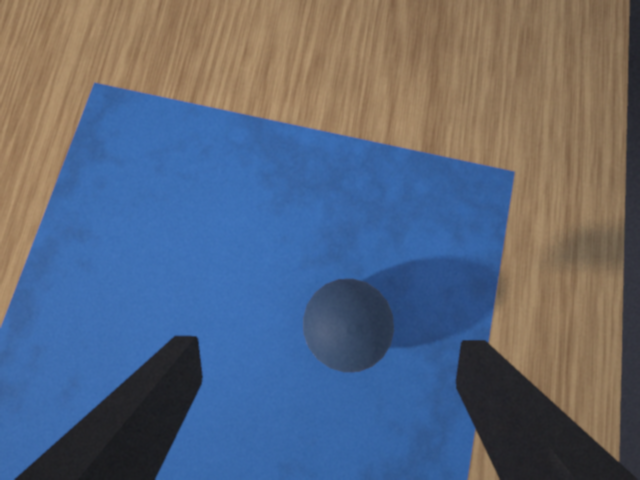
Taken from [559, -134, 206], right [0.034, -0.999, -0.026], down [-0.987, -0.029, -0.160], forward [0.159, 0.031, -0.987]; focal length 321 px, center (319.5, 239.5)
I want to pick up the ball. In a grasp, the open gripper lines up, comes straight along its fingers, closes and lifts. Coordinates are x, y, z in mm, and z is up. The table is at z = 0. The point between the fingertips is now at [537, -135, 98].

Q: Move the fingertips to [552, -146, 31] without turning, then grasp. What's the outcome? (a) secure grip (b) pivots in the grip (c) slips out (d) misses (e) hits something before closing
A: a

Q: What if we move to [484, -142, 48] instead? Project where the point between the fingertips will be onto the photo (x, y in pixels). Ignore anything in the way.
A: [341, 461]

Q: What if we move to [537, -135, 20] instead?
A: [328, 331]
